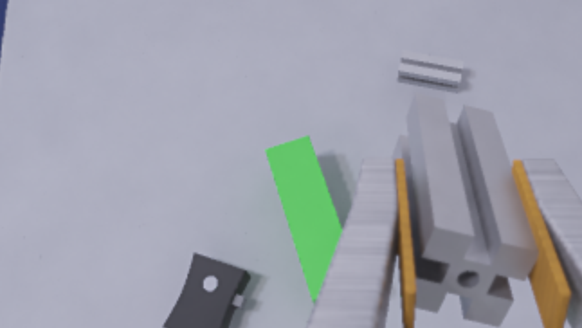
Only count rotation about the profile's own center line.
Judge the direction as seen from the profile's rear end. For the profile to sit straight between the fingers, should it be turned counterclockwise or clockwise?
Counterclockwise

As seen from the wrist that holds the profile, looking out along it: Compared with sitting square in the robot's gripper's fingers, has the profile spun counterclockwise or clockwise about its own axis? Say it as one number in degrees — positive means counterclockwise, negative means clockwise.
-16
